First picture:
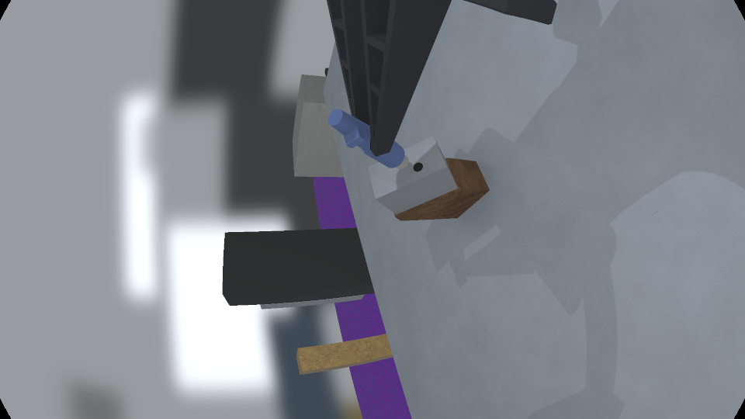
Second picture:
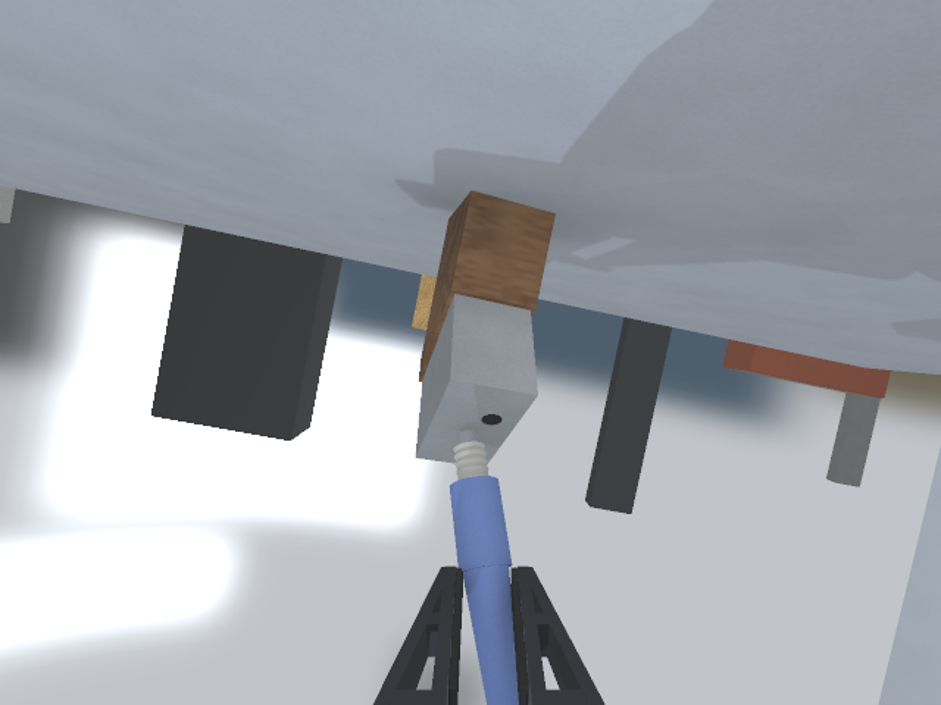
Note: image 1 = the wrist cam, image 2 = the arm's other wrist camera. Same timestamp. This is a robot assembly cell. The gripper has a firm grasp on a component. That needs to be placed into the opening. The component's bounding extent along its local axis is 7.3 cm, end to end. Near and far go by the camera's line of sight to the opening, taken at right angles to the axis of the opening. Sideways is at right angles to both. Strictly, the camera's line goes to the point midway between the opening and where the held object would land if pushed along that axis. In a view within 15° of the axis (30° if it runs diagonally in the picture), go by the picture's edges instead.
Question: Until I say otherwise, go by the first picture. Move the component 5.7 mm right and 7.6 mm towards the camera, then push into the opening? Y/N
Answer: No. Swing the component's tail end 7.1° right and 8.4° away from the camera, pivoting on its tip. Then make that move, and push it straight in.
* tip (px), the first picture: (404, 163)
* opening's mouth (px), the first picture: (418, 167)
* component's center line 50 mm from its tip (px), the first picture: (363, 135)
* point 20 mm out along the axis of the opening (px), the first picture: (406, 151)
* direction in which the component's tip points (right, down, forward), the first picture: [0.50, 0.13, 0.86]
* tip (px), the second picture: (467, 433)
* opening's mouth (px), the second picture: (491, 419)
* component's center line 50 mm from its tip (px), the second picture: (490, 606)
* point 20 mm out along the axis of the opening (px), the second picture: (492, 479)
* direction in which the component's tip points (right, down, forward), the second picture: [-0.14, -0.85, 0.51]
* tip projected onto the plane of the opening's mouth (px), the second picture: (467, 428)
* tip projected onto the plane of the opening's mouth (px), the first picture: (405, 164)
